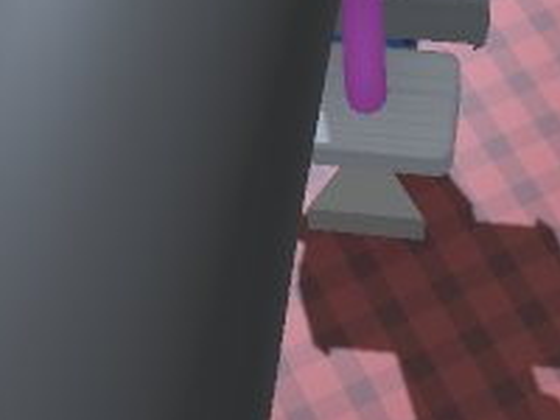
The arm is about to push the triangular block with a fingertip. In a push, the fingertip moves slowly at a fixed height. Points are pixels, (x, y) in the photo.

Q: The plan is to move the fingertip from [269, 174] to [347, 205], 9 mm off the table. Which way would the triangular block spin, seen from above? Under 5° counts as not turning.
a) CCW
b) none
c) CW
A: a
